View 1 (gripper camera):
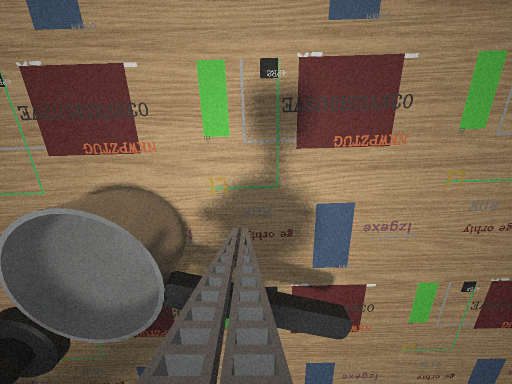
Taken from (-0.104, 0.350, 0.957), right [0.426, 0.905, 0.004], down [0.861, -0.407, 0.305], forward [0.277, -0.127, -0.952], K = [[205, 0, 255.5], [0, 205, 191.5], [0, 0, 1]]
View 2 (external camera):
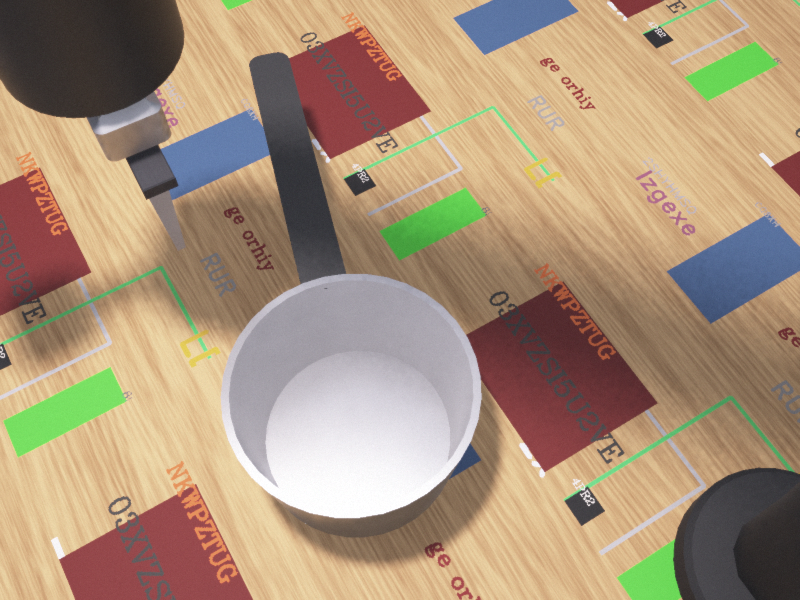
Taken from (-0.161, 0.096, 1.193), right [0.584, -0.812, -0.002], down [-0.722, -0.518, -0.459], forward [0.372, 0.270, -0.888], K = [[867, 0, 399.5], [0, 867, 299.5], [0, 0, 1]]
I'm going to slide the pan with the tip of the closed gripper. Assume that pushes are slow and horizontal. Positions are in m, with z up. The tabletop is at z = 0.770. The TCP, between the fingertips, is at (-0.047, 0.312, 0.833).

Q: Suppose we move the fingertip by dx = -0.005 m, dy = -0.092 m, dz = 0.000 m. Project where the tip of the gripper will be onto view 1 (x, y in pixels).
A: (123, 273)

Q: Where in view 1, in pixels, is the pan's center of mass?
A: (131, 253)

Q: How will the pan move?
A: It slides along with almost no turn.

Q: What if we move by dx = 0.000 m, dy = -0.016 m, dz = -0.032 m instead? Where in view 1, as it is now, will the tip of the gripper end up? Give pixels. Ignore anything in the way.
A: (226, 219)

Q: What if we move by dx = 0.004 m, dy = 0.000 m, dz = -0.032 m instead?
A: (244, 215)
